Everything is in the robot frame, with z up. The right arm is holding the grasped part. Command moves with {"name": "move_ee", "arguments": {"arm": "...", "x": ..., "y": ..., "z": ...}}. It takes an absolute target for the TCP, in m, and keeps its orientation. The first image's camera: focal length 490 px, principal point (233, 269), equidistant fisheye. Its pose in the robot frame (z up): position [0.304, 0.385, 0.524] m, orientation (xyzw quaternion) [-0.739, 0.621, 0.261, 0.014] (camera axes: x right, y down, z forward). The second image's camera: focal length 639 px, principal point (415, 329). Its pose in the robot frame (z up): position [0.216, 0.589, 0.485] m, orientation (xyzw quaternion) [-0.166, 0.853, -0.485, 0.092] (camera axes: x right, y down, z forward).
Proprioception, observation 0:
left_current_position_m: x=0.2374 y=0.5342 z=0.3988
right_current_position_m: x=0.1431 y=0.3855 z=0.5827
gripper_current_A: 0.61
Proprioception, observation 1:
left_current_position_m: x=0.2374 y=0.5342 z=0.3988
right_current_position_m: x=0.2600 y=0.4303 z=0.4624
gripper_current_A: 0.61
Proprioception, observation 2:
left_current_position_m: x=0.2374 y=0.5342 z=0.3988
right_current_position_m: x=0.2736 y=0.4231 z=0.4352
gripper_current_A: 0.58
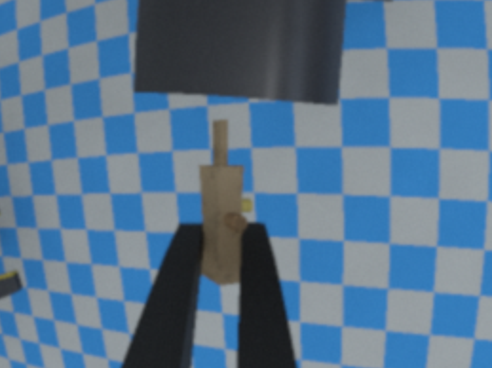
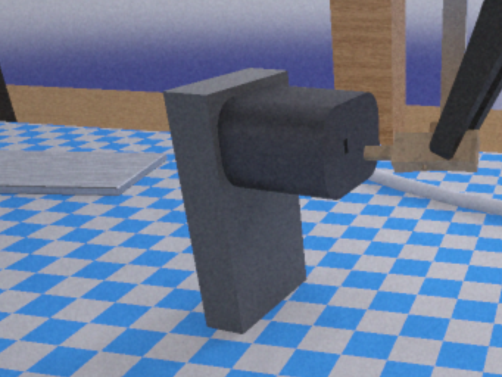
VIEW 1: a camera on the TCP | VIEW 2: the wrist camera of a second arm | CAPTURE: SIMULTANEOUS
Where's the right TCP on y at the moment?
0.4231
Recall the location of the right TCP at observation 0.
x=0.1431 y=0.3855 z=0.5827
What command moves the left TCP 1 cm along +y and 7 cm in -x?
{"name": "move_ee", "arguments": {"arm": "left", "x": 0.1674, "y": 0.5442, "z": 0.3988}}
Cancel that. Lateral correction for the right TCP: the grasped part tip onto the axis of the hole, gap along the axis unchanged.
{"name": "move_ee", "arguments": {"arm": "right", "x": 0.2735, "y": 0.4249, "z": 0.4370}}
